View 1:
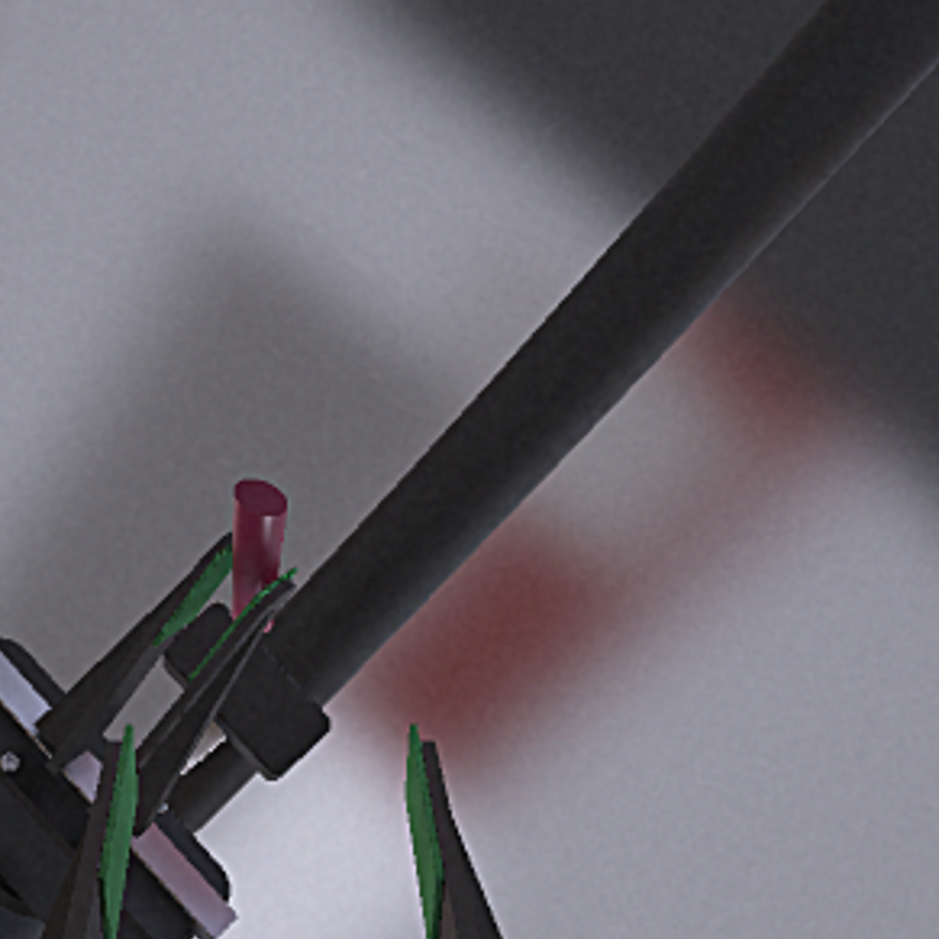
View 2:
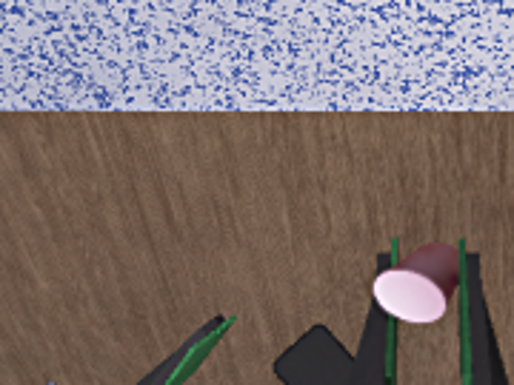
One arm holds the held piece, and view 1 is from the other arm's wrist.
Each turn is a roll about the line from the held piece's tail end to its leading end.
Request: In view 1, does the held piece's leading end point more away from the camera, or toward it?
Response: Toward
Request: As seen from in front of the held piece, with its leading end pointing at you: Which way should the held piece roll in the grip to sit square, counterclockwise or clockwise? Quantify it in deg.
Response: 22° clockwise
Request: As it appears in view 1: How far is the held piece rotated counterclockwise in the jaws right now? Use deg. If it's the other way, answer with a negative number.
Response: 22
